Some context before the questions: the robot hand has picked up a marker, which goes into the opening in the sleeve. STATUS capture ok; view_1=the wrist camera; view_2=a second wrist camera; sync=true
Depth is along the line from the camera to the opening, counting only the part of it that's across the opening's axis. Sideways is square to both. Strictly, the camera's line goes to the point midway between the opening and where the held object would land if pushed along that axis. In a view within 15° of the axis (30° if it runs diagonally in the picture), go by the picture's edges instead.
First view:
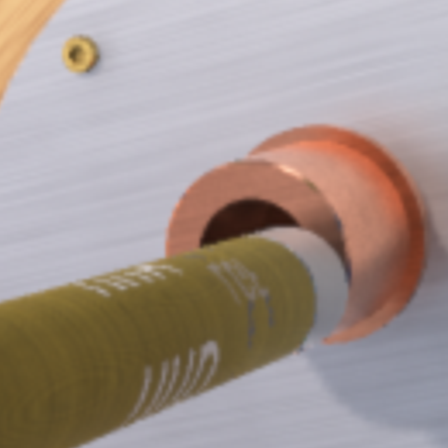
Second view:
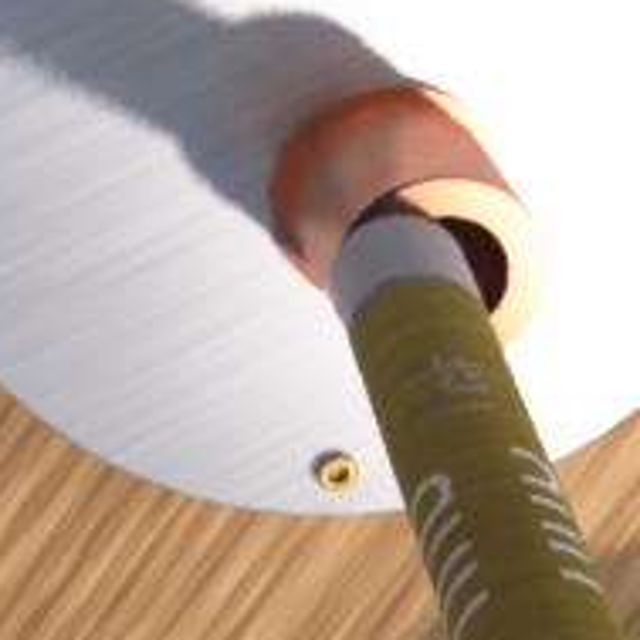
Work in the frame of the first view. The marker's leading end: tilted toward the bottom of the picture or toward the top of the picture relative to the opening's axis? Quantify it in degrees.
Down, 1 degree
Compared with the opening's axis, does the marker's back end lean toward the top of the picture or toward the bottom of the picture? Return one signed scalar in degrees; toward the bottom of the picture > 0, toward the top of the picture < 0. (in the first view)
-1
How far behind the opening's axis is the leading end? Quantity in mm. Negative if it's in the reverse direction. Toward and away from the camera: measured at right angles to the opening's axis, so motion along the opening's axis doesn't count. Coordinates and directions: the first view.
-3.6
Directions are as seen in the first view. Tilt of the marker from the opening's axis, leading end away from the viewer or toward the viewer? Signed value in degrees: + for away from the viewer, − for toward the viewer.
6
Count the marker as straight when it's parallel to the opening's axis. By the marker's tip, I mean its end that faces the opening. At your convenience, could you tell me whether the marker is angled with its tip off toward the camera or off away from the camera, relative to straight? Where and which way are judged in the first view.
Away
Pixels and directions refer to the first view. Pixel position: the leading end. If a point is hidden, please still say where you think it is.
(291, 287)
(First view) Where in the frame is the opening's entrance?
(255, 260)
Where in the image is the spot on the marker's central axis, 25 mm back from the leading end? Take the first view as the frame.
(223, 310)
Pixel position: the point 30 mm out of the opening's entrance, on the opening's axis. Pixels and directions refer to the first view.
(150, 301)
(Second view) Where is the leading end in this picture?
(396, 270)
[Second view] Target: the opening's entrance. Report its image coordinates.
(444, 278)
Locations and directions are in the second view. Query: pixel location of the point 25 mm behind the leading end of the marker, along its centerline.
(442, 388)
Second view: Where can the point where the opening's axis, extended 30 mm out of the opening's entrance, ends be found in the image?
(522, 400)
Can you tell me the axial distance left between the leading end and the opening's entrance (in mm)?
0.8 mm
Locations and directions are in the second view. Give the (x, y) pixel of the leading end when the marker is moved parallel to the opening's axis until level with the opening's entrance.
(394, 266)
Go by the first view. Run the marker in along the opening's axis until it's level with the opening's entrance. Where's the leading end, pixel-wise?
(293, 286)
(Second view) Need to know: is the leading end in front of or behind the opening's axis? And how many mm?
In front, 4.4 mm
